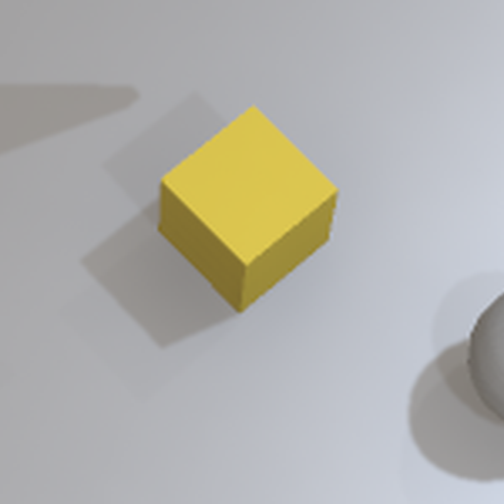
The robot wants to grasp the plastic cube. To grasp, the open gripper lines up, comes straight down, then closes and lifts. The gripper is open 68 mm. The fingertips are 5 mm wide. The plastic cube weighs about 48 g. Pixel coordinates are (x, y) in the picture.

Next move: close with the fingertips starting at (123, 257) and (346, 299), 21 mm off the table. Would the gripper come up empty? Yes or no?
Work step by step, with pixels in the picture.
Way in: clear.
The fingers overlap it by 17 mm from their tips.
They meet a corner or a slope.
That's too steep for friction to hold.
Answer: Yes
